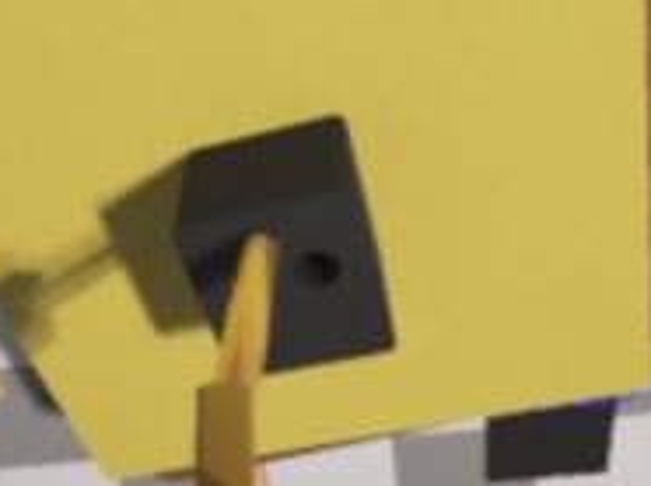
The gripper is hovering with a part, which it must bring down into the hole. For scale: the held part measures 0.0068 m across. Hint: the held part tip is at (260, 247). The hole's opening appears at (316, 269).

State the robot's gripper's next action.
Tilt the part's tail end 6° right and 4° closer to the camera, pivoting on its tip. Shift the part 9.8 mm right and 6.6 mm farther from the camera. Then slide it straight in.
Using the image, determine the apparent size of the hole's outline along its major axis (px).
48 px
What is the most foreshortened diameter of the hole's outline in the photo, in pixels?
37 px
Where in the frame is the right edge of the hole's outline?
(340, 269)
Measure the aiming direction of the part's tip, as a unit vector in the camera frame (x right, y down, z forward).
[0.14, -0.62, 0.77]
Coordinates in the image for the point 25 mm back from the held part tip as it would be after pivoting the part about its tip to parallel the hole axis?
(258, 348)
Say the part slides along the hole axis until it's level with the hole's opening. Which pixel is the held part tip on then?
(260, 241)
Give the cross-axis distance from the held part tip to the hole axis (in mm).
11.8 mm
